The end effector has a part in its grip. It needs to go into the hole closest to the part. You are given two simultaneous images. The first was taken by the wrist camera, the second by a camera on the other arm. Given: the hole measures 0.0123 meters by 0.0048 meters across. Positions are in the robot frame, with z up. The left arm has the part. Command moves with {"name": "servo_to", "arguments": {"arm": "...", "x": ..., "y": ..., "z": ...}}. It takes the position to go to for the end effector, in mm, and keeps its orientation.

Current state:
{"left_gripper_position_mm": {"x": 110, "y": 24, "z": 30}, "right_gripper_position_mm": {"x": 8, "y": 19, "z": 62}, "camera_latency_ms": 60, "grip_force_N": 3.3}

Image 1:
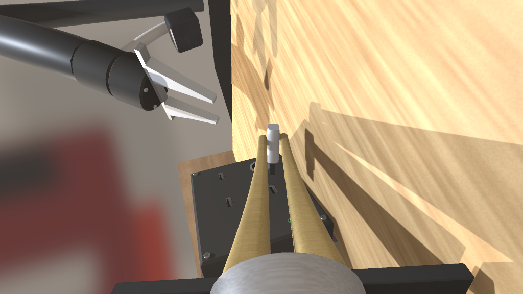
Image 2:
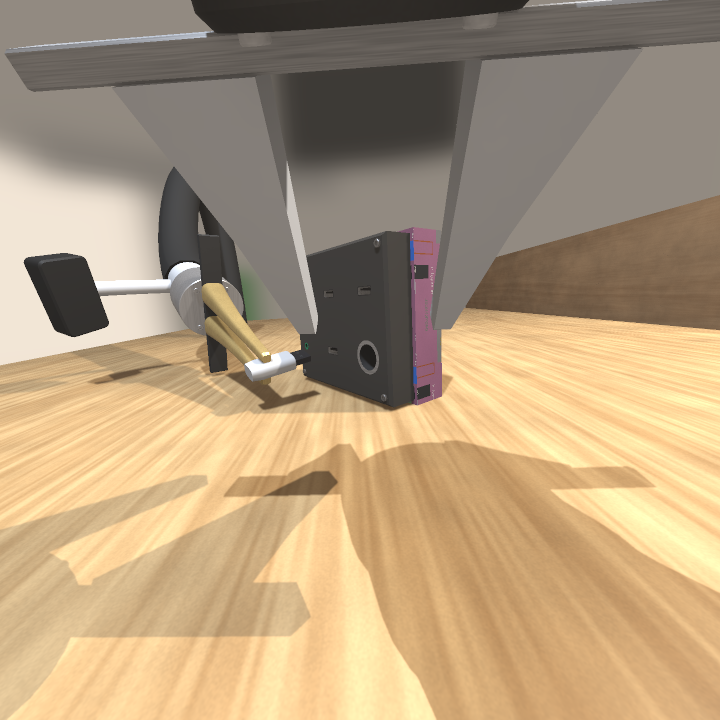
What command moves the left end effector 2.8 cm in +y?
{"name": "servo_to", "arguments": {"arm": "left", "x": 110, "y": 52, "z": 30}}
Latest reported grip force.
3.3 N
